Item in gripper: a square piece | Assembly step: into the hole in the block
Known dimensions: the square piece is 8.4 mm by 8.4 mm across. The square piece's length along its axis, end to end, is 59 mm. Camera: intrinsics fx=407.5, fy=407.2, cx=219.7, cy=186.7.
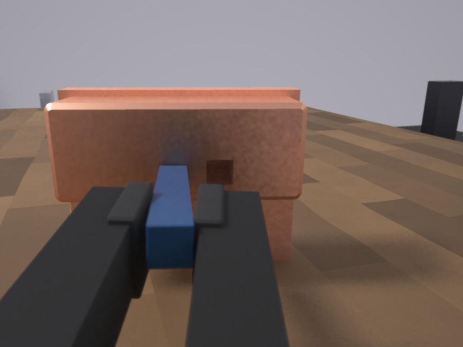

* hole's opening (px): (219, 173)
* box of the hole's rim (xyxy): [206, 159, 233, 186]
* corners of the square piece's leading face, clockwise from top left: (159, 165), (186, 165), (186, 191), (160, 191)
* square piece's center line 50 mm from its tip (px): (170, 231)
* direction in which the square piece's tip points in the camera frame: [-0.10, -0.23, 0.97]
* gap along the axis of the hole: 1.6 mm
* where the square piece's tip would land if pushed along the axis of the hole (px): (173, 177)

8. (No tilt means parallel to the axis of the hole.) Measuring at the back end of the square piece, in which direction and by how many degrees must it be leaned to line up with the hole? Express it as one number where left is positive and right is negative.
+3°

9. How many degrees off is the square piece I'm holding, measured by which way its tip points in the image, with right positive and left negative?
-3°

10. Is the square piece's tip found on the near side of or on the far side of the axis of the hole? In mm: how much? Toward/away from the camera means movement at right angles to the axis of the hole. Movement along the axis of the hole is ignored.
far side, 2.0 mm

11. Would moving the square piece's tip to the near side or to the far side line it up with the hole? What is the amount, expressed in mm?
near side, 2.0 mm

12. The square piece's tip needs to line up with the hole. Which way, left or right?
right

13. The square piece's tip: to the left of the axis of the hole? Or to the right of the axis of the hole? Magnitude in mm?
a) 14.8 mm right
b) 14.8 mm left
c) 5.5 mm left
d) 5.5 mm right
b

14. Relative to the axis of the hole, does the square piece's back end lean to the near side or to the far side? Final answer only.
near side
